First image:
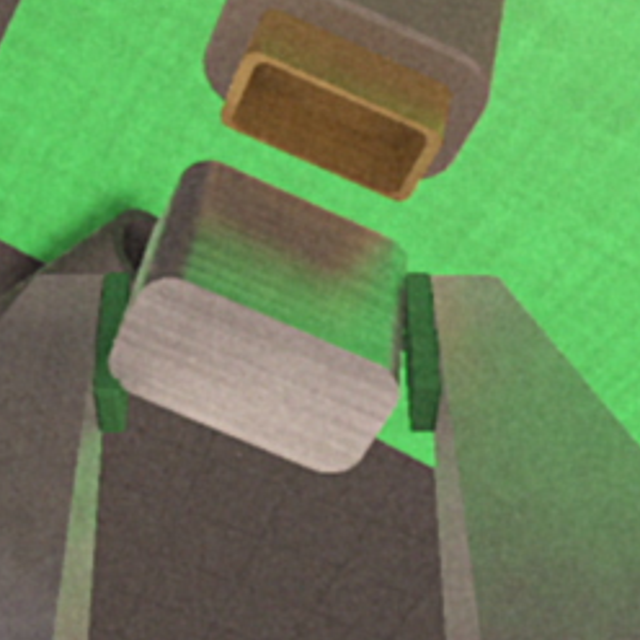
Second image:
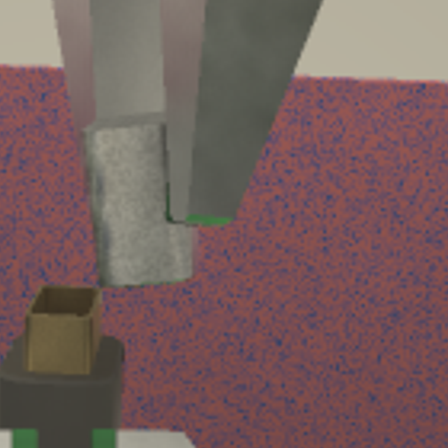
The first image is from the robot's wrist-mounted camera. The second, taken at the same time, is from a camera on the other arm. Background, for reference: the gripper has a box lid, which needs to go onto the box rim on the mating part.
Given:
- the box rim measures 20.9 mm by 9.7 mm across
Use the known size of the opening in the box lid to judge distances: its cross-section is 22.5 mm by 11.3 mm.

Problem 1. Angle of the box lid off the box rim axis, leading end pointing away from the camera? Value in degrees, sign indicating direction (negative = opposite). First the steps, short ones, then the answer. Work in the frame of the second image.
If it were straight, the box lid would be seen about 78° from end-on
It's seen about 80° from end-on
Its tail end leans 80 - 78 = 2° away from the camera, so its leading end points towards the camera
=> -2
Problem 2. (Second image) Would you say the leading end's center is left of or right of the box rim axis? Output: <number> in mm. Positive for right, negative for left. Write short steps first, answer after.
Leading end at (151, 269), box rim at (65, 300)
Gap along the axis ≈ 5.1 mm
Pushed straight on, it lands at (149, 304)
Its miss has a component of 85.0 px right
Scale that way ≈ 6.77 px/mm
Offset = 85.0 / 6.77 = 12.6 mm
=> +12.6
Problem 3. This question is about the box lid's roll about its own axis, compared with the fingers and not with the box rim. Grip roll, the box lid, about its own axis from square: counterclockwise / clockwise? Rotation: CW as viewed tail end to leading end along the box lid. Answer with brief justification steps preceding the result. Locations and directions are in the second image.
Across its leading end, its midline runs from (105, 274) to (198, 265)
Square in the fingers, that would run from (107, 277) to (195, 262)
So it's rolled about 24° clockwise
=> clockwise
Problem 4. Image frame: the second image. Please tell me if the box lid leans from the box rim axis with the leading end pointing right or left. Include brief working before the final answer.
Leading end at (151, 269)
20 mm back along its center line: (137, 130)
If it were straight, that would be at (159, 130)
The difference has a component of 21.3 px left
At about 7.05 px/mm, that's 21.3 / 7.05 = 3.0 mm
Its tail end leans asin(3.0 / 20) = 9° that way, so its leading end points right
=> right
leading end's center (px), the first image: (279, 251)
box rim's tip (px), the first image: (328, 129)
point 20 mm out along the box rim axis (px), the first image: (290, 259)
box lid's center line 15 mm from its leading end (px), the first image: (261, 336)
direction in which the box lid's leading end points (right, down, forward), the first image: [0.12, -0.57, 0.81]
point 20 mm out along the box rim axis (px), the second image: (69, 163)
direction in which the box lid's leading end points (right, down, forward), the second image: [0.12, 0.95, 0.30]
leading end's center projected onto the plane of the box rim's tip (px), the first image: (289, 219)
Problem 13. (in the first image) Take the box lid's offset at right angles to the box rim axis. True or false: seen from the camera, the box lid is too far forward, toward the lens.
False
